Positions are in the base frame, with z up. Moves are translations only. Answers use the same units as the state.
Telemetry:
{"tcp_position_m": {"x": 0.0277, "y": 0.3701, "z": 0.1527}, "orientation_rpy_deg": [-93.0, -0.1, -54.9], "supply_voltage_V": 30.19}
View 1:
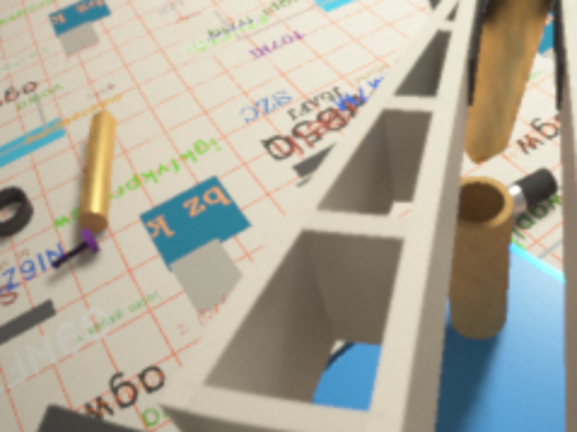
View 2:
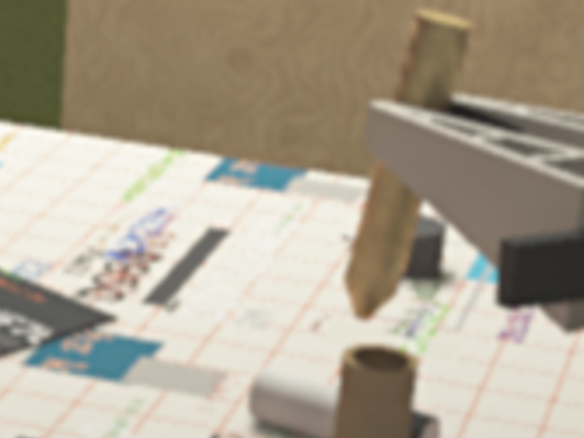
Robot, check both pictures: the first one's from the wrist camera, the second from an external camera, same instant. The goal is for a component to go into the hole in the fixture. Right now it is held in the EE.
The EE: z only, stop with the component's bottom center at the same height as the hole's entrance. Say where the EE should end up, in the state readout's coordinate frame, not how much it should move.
{"x": 0.0277, "y": 0.3701, "z": 0.1450}

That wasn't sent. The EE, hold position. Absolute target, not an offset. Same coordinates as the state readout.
{"x": 0.0277, "y": 0.3701, "z": 0.1527}
